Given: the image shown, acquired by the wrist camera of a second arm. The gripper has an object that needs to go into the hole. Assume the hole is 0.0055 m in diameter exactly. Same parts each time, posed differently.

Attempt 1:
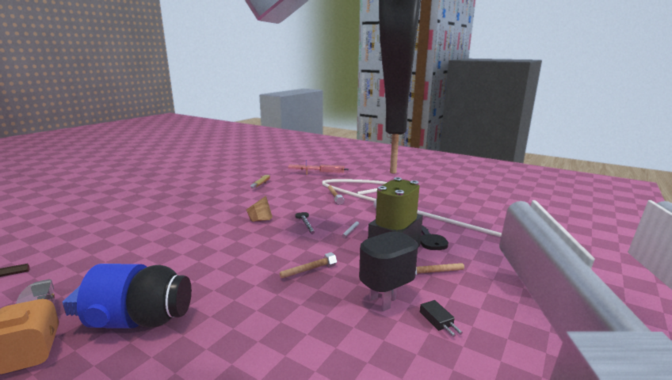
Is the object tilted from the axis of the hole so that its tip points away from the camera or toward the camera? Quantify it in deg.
toward, 1.4 degrees
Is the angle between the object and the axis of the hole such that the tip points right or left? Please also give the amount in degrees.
left, 0.1 degrees
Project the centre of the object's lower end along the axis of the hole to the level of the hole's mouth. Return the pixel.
x=392, y=187

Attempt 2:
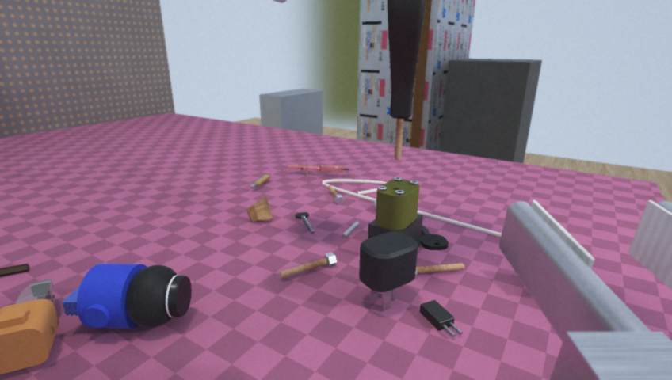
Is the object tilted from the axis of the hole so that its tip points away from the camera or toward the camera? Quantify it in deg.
0.0 degrees
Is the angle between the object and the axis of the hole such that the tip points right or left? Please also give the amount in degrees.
0.0 degrees
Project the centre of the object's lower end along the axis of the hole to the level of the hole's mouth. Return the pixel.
x=395, y=188

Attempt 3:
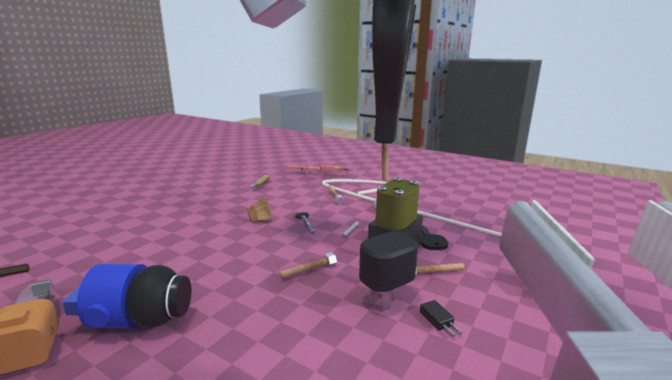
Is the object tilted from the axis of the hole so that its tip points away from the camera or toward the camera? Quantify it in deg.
away, 7.3 degrees
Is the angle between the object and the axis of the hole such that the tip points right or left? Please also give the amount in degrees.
right, 3.1 degrees
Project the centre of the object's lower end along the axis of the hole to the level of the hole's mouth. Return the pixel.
x=384, y=186

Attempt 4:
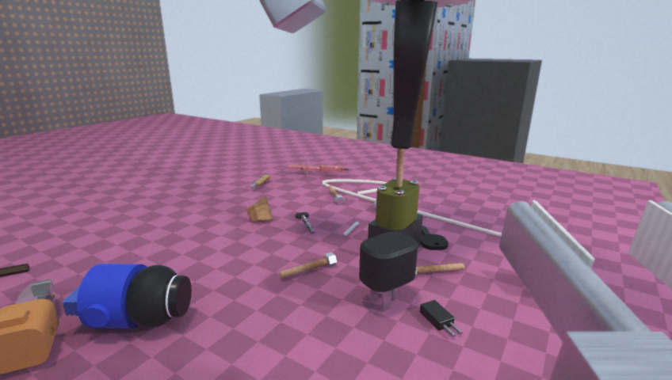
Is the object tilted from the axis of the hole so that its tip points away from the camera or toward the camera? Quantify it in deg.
toward, 0.2 degrees
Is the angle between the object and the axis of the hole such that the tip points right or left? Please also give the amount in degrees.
right, 1.0 degrees
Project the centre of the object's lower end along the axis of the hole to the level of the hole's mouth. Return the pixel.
x=398, y=187
